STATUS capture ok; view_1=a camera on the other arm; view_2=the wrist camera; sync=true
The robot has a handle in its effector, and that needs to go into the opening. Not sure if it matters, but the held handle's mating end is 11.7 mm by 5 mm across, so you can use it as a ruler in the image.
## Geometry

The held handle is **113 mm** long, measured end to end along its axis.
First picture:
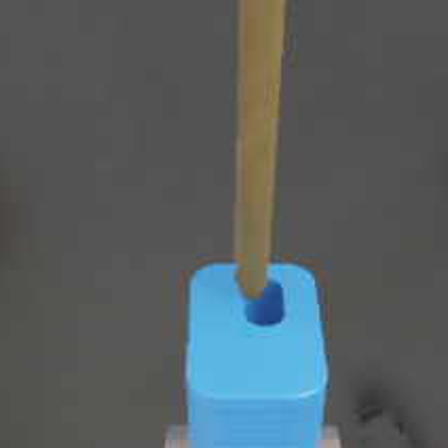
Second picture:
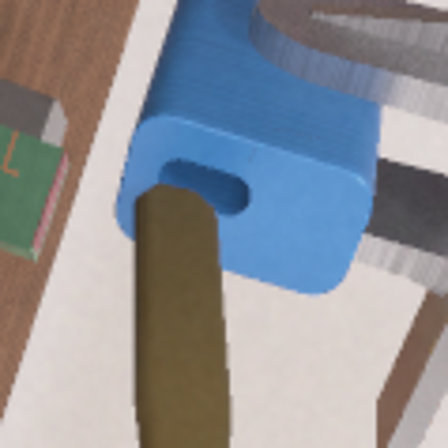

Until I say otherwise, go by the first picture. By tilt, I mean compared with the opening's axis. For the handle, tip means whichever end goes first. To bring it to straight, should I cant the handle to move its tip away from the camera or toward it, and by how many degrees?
Tip toward the camera, 10°
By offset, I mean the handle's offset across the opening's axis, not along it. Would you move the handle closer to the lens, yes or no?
Yes
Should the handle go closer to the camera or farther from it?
Closer
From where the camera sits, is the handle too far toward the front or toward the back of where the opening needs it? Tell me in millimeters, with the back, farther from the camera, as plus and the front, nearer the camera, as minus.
+3 mm
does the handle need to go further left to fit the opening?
no
